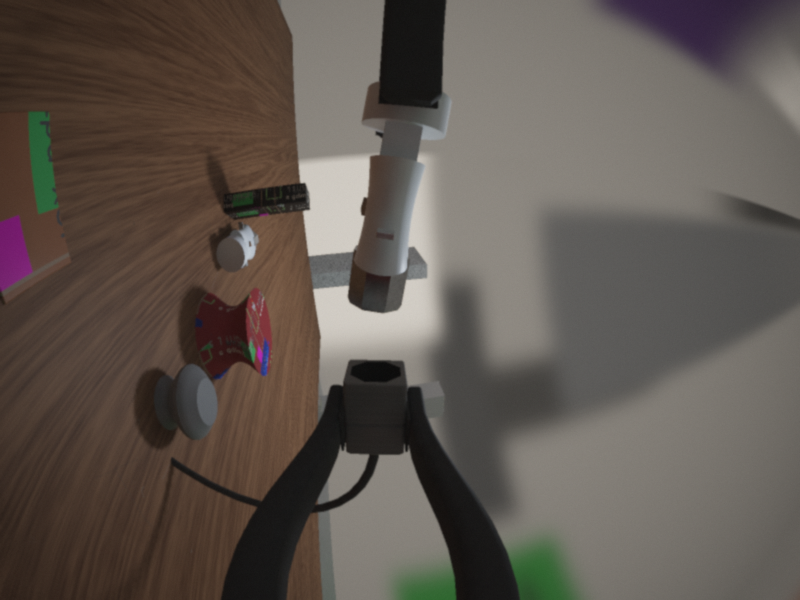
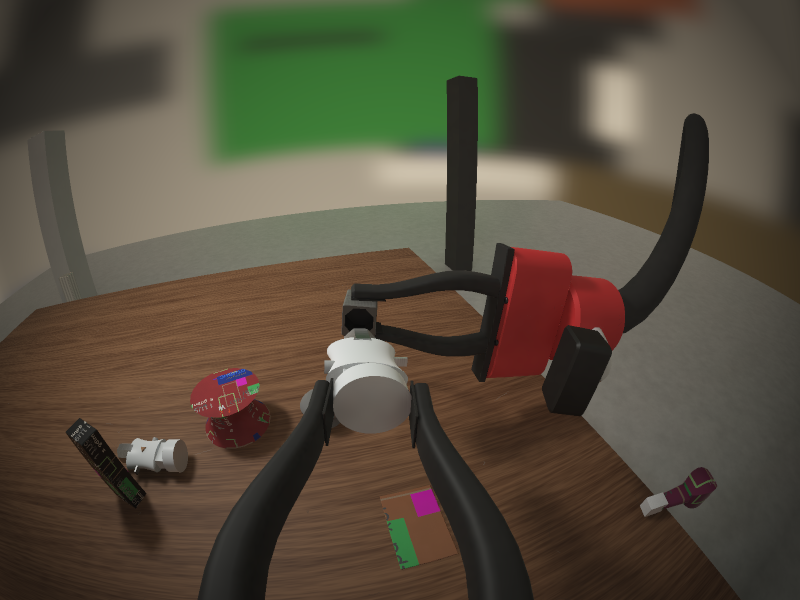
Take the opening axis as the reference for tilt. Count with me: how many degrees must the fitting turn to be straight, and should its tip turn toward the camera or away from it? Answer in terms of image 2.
8 degrees, toward the camera.
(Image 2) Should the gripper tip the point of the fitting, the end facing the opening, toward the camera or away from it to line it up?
Toward the camera
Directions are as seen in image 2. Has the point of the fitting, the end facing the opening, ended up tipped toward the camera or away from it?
Away from it
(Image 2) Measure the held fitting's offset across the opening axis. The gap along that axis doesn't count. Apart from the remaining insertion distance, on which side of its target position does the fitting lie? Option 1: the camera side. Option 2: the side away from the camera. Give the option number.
2
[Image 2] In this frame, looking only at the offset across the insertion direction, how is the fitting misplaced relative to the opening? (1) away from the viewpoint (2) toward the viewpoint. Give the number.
1
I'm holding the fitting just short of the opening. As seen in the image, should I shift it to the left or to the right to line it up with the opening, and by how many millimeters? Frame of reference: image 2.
To the left, 2.0 mm
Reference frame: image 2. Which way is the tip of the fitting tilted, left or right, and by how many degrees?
Left, 7 degrees
